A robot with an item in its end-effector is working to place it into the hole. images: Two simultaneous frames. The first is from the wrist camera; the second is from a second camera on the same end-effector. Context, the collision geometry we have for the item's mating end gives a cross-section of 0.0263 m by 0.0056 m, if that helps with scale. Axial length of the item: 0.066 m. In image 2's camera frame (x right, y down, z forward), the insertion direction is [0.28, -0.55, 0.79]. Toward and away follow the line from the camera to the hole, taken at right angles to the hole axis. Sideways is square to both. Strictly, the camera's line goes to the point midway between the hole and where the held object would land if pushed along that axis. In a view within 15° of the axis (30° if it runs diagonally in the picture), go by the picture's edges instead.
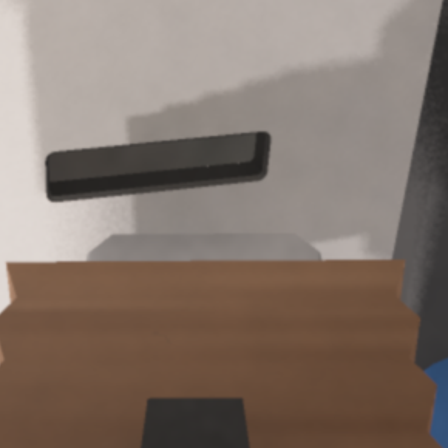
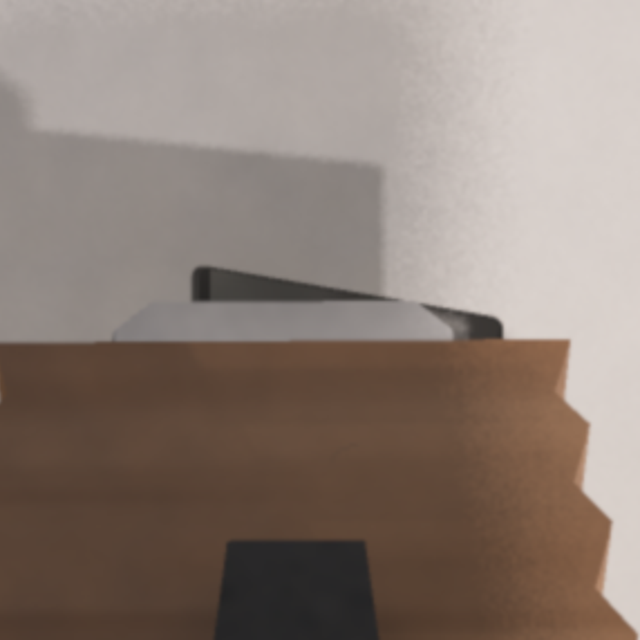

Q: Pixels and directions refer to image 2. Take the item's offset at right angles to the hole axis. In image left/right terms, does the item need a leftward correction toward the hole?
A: No
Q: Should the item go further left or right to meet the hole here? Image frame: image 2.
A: right
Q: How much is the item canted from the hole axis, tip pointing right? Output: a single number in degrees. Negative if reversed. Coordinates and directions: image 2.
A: -16
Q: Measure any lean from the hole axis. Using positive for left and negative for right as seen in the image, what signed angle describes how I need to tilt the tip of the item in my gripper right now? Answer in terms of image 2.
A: -16°
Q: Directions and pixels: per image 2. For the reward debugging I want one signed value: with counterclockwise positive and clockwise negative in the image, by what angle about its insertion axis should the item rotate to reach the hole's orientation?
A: -3°
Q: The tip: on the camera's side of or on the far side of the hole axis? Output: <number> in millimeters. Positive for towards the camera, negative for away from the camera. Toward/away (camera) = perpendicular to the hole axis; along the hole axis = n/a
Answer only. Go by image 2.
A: +4
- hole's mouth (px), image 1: [159, 166]
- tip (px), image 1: [203, 250]
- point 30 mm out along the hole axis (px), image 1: [233, 316]
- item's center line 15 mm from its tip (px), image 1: [204, 324]
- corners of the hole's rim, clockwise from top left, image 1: [49, 155], [267, 134], [263, 177], [50, 199]
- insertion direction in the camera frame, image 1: [-0.26, -0.65, 0.71]
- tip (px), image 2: [282, 326]
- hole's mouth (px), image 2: [343, 326]
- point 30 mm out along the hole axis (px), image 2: [241, 507]
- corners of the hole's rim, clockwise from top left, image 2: [197, 270], [498, 322], [490, 383], [196, 330]
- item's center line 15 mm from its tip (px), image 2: [282, 433]
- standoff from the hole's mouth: 11 mm
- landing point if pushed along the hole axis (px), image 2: [318, 269]
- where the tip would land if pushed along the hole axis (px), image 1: [178, 200]
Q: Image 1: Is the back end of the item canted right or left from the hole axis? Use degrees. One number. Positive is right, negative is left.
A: -13
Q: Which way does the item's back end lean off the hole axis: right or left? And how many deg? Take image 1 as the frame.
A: 13° left
